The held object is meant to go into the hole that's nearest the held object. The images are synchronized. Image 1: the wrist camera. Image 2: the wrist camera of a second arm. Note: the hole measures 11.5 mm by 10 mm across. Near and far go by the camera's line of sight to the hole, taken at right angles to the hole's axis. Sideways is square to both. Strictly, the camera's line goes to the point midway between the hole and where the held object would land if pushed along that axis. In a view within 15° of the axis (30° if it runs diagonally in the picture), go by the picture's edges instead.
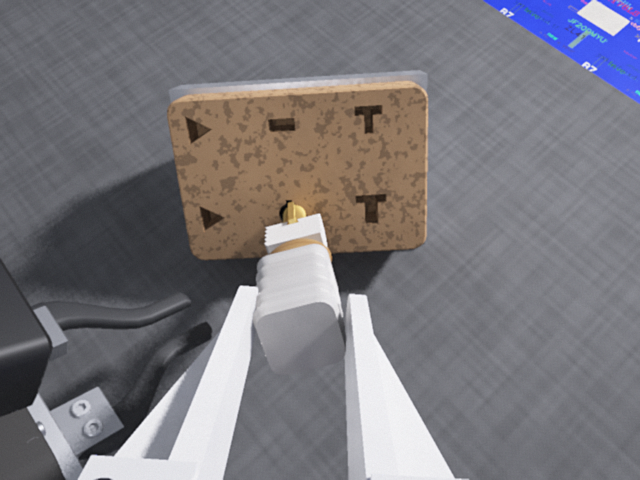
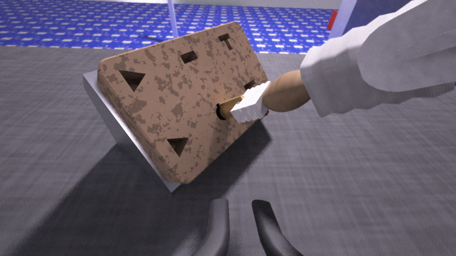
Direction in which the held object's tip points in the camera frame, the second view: [-0.68, 0.15, 0.72]
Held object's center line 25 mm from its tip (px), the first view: (295, 239)
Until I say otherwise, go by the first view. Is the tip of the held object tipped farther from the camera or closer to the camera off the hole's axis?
Closer
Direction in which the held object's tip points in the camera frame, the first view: [-0.08, -0.44, 0.90]
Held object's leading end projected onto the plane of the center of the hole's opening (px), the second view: (224, 111)
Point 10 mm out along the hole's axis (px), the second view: (232, 108)
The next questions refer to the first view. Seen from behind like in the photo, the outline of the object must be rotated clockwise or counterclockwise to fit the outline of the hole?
clockwise
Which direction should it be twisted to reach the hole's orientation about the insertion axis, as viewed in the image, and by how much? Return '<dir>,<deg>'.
clockwise,10
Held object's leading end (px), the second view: (225, 111)
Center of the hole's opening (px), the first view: (290, 214)
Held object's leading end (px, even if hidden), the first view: (294, 214)
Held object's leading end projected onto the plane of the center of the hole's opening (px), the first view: (294, 214)
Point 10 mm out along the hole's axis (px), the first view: (288, 221)
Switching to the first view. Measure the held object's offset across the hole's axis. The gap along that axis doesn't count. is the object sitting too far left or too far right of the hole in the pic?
too far right
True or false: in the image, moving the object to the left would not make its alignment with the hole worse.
True
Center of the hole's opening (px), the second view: (222, 112)
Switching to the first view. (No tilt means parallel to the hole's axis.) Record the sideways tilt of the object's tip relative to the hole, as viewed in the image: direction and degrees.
Left, 5°
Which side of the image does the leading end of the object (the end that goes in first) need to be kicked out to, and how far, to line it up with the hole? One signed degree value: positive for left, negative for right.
-5°
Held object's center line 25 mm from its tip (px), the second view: (255, 101)
